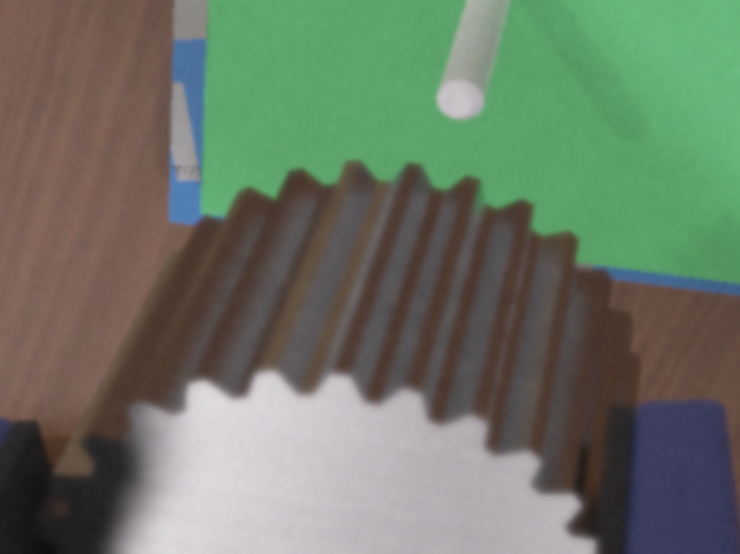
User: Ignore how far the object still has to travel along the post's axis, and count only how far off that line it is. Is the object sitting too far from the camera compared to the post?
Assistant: No
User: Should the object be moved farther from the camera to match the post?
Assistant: Yes
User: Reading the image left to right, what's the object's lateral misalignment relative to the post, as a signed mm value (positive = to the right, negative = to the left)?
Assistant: +0.8 mm
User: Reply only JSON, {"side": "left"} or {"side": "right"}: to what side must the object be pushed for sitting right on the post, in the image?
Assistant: {"side": "left"}
